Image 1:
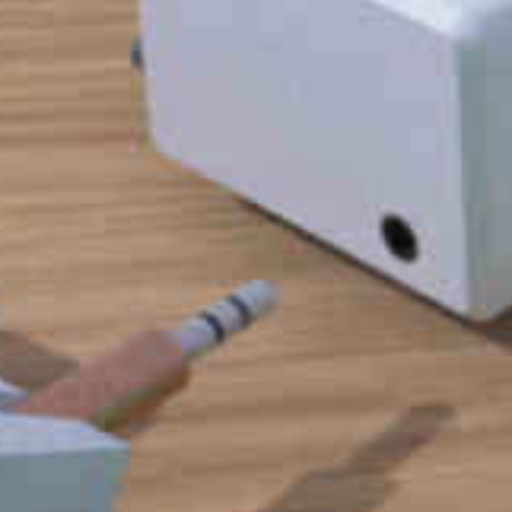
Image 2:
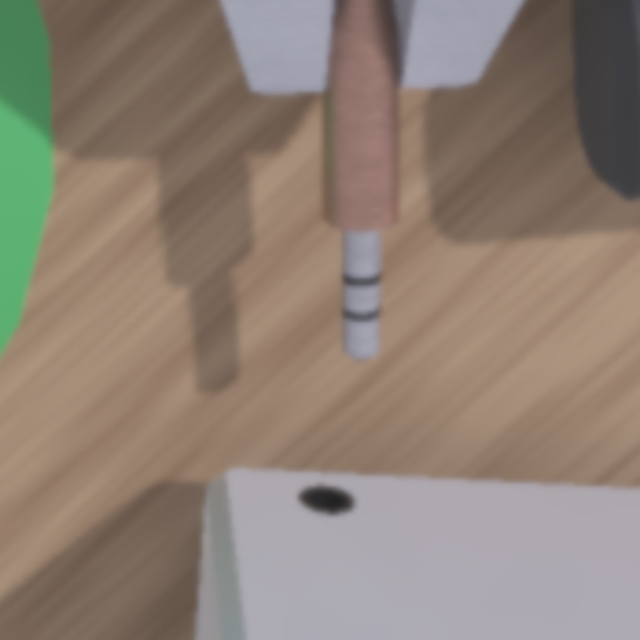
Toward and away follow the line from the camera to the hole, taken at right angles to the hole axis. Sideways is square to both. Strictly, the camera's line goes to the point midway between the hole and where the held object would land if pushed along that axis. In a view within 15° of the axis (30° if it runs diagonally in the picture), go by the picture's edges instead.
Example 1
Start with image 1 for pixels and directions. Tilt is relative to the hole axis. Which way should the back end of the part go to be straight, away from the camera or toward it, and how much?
Away from the camera, 5.6 degrees.
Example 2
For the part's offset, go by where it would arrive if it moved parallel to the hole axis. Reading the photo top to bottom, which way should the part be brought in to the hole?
Toward the bottom
